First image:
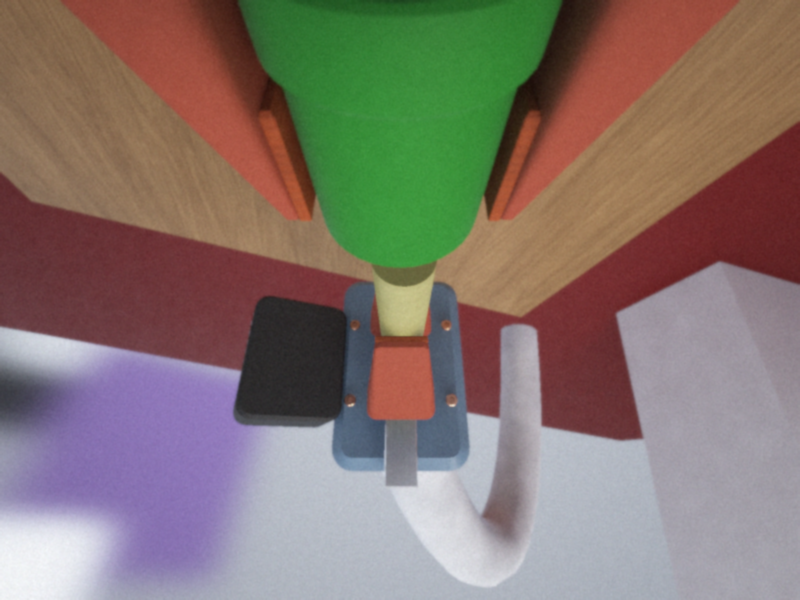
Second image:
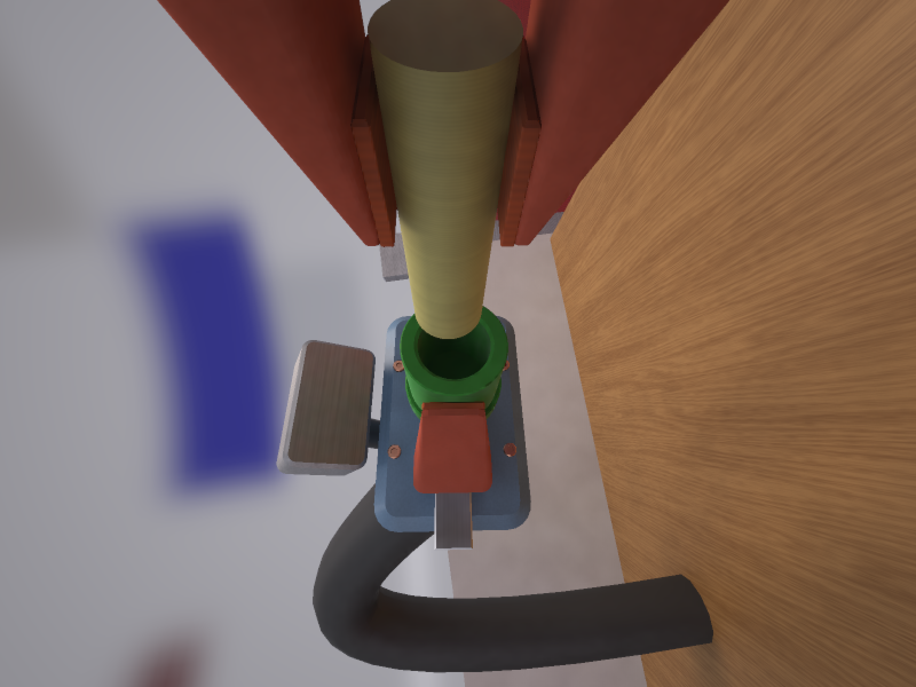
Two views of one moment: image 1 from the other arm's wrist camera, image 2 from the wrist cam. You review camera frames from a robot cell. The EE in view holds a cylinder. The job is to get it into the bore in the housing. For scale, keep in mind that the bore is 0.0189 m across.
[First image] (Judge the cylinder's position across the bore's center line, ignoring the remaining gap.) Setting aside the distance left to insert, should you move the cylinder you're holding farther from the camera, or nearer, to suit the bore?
Farther
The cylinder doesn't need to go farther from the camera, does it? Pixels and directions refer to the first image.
Yes, it does.
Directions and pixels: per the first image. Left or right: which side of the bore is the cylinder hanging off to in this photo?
right
